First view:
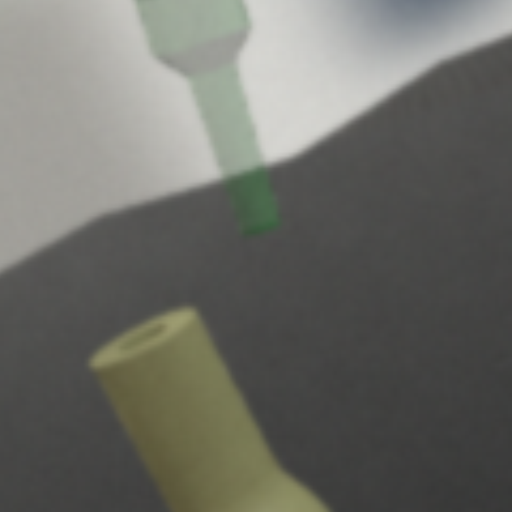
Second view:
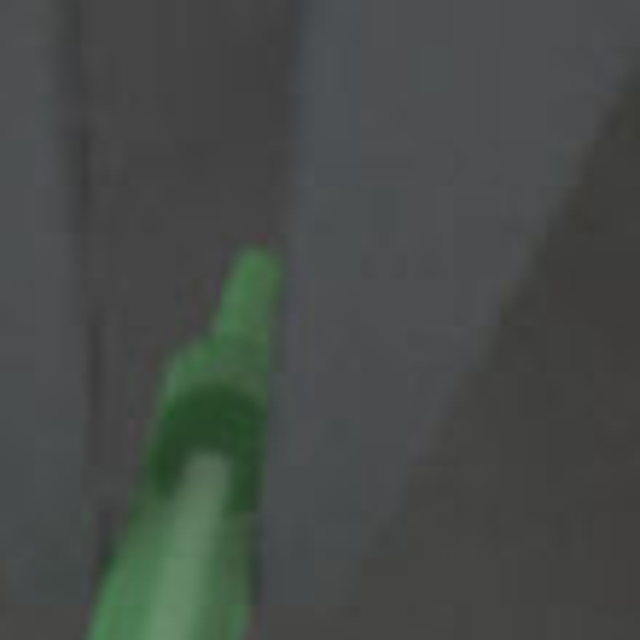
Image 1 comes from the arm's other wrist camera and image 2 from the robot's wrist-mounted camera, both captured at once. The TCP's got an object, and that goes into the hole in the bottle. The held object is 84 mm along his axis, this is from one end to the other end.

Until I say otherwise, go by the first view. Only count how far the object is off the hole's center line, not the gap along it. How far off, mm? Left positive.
-15.8 mm
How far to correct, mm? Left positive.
15.8 mm
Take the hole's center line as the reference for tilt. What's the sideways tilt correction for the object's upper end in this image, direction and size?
Left, 9.3°
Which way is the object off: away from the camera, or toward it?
away
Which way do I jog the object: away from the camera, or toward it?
toward
